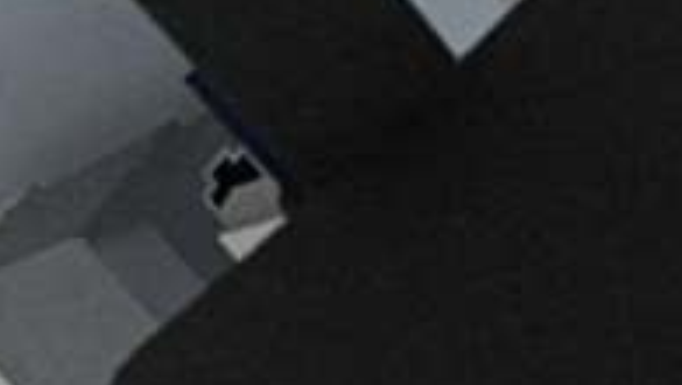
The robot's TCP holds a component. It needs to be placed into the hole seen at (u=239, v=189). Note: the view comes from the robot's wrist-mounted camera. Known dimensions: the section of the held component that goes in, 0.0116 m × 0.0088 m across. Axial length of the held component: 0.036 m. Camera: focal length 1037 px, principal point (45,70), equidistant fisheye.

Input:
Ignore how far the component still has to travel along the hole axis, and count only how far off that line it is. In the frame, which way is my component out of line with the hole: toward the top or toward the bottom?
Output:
bottom
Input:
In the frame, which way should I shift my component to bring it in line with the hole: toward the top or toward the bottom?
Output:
top
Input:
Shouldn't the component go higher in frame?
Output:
Yes
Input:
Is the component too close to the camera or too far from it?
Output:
Too close
